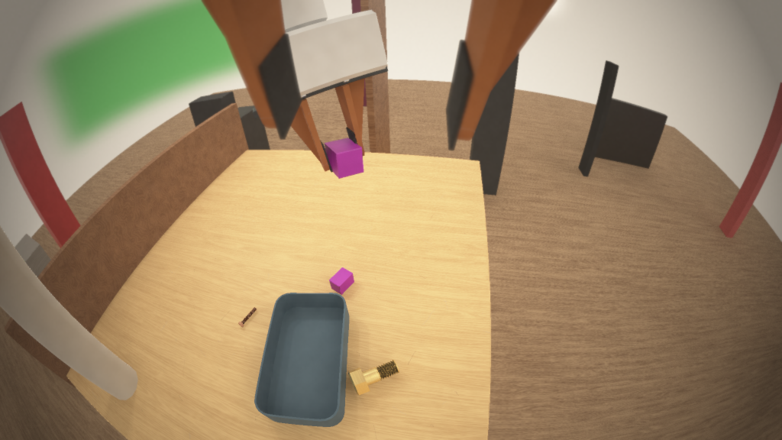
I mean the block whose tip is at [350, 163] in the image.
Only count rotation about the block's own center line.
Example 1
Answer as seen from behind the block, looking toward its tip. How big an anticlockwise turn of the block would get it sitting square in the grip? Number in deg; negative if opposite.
-11

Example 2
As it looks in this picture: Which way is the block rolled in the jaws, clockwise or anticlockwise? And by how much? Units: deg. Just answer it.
11° clockwise

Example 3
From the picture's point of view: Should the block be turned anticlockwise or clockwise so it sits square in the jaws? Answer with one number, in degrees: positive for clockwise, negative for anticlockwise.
-11
